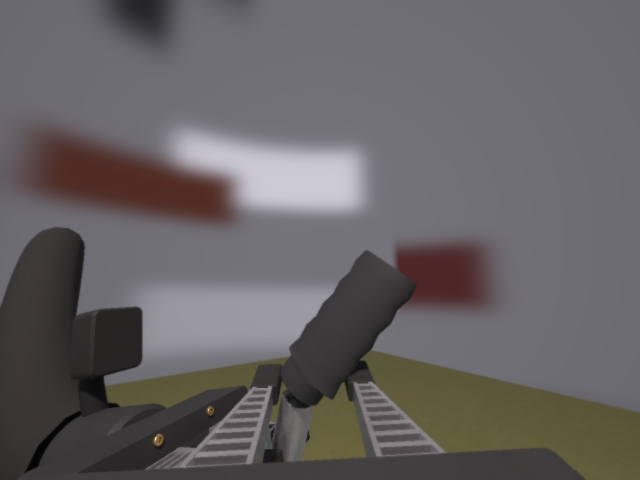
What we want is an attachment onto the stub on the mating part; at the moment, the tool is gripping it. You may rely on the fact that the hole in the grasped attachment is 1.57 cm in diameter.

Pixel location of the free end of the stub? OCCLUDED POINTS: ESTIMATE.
(299, 392)
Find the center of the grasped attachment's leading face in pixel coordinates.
(299, 384)
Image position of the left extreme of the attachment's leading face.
(280, 369)
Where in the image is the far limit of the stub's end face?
(300, 385)
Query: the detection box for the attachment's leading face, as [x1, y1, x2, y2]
[279, 365, 319, 406]
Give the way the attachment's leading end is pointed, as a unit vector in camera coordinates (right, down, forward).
[-0.61, 0.80, 0.00]
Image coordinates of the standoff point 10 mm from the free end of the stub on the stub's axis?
(303, 371)
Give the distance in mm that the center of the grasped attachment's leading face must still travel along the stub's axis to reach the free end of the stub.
5 mm
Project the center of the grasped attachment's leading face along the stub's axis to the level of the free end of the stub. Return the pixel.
(297, 394)
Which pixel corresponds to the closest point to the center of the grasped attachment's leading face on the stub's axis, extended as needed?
(301, 382)
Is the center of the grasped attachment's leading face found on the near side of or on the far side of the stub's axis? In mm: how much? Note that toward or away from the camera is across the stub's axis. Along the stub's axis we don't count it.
near side, 2 mm
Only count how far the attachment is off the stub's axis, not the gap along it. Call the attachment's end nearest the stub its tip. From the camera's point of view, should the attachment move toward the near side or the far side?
Toward the far side.
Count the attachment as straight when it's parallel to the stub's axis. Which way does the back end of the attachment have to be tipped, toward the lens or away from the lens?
Toward the lens
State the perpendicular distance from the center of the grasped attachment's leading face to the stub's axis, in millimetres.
2 mm
